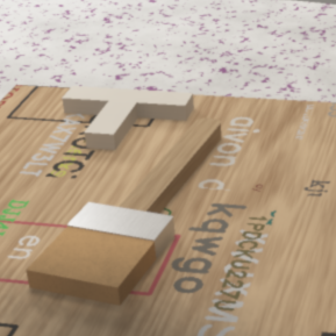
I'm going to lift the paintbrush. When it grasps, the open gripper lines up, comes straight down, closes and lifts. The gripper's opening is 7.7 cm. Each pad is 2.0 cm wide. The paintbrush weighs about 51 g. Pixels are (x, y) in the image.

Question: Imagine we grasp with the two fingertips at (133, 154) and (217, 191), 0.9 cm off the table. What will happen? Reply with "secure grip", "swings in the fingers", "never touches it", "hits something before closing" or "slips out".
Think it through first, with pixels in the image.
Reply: Way in: clear.
The fingers overlap it by 0.3 cm from their tips.
Width at the pads: 2.6 cm
Once gripped, the pads press on it head-on.
Weight: about 51 g
Center of mass: (133, 216), 5.2 cm horizontally from the middle of where it's gripped
The pads can hold that.
Answer: secure grip
